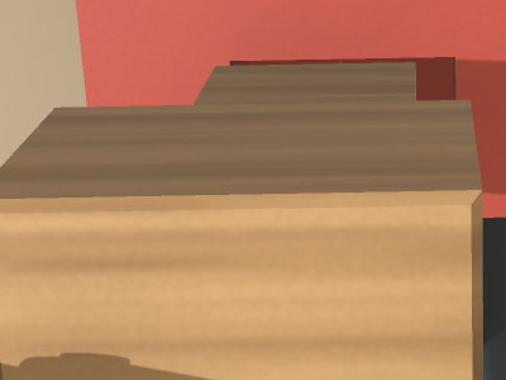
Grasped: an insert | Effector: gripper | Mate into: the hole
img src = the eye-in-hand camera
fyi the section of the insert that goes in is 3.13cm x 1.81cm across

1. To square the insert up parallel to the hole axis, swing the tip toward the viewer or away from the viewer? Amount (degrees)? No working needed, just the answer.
1 degree toward
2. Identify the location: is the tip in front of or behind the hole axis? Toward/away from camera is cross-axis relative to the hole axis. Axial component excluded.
in front
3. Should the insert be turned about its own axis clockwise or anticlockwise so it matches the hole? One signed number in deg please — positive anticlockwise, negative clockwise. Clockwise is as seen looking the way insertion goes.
0
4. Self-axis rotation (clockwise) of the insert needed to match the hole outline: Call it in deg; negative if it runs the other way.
0
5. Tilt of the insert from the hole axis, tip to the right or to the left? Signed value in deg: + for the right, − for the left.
0
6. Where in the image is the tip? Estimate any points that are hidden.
(318, 119)
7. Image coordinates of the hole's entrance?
(345, 128)
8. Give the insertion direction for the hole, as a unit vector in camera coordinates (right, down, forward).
[-0.01, -0.39, 0.92]
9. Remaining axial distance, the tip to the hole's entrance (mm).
2.2 mm
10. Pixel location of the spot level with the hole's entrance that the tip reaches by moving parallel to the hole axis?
(319, 115)
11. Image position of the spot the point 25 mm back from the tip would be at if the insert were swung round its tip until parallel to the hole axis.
(307, 166)
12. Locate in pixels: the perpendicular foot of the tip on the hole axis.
(344, 131)
